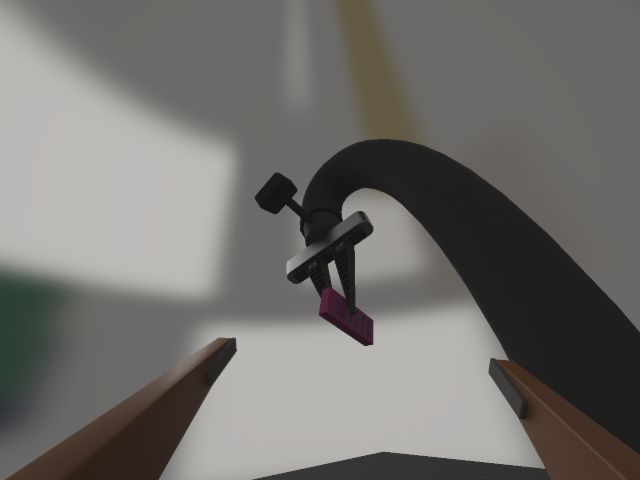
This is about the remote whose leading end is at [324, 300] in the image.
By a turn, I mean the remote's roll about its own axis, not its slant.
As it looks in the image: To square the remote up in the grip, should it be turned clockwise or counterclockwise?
Counterclockwise

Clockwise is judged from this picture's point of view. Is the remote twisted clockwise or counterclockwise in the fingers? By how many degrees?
19.4 deg clockwise
